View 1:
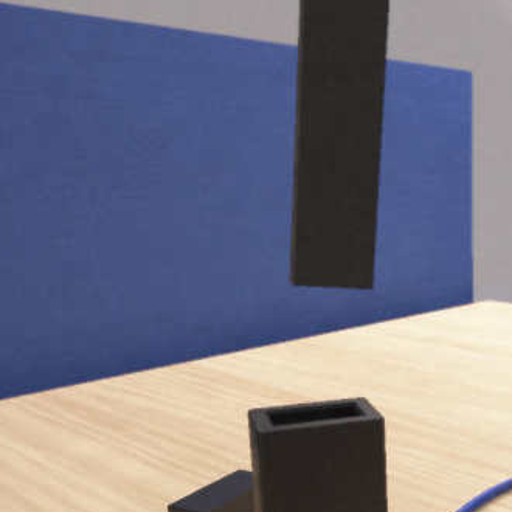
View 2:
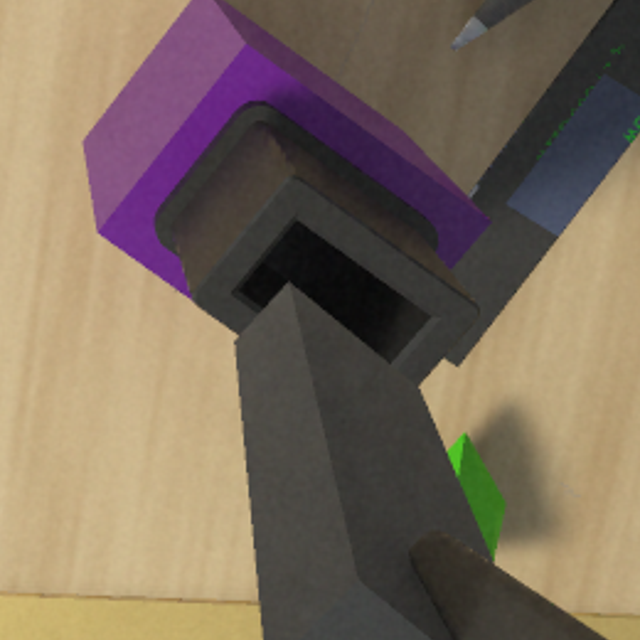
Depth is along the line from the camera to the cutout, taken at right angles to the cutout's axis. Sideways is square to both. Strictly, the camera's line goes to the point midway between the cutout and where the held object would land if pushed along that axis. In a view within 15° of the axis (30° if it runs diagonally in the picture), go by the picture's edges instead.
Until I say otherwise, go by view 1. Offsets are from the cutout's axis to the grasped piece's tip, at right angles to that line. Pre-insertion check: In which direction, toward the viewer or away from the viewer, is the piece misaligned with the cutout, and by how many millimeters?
Away from the viewer, 3 mm
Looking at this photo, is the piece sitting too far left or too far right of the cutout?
It's sitting too far right.
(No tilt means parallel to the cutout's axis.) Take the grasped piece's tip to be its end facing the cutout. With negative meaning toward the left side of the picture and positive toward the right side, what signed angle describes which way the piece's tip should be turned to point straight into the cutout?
+5°
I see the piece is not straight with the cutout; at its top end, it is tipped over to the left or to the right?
It is tipped to the right.
